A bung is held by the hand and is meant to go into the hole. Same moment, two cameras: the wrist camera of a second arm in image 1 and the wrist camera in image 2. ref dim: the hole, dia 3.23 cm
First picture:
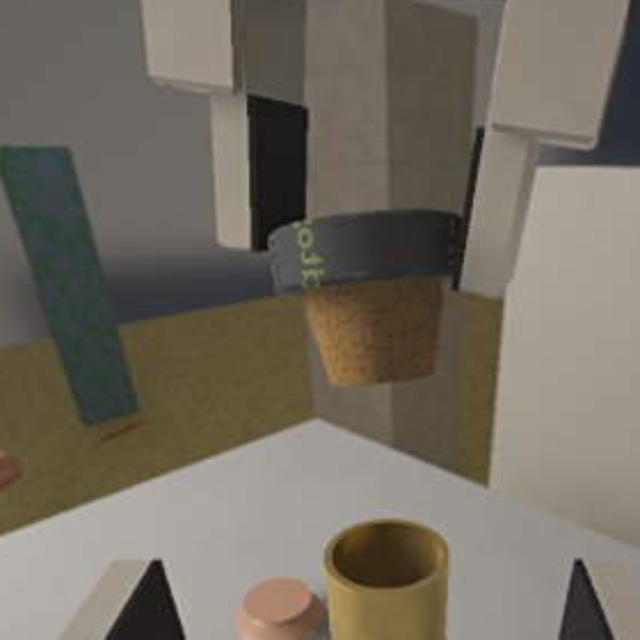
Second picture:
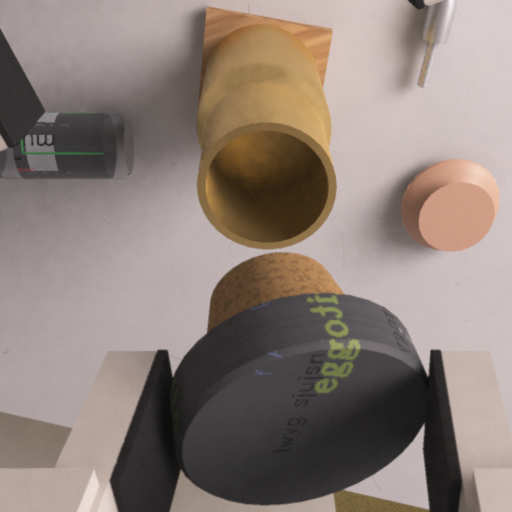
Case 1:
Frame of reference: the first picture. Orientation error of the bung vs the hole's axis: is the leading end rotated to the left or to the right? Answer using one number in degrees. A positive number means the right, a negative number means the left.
5
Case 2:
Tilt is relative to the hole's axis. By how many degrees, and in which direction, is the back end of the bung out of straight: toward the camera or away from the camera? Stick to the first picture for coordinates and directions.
13°, away from the camera
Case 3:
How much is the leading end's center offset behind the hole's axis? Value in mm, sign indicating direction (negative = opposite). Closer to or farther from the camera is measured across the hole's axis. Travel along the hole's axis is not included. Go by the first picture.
0.1
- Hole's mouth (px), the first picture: (386, 552)
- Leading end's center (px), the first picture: (382, 377)
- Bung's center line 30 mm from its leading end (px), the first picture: (368, 243)
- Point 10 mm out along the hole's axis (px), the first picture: (386, 524)
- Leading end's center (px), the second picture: (272, 300)
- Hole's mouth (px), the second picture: (267, 189)
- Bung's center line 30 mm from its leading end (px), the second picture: (306, 420)
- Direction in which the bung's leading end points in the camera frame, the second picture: [-0.27, -0.66, 0.70]
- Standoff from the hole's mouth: 52.7 mm
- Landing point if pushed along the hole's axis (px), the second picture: (267, 189)
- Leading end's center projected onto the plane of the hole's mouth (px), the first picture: (387, 552)
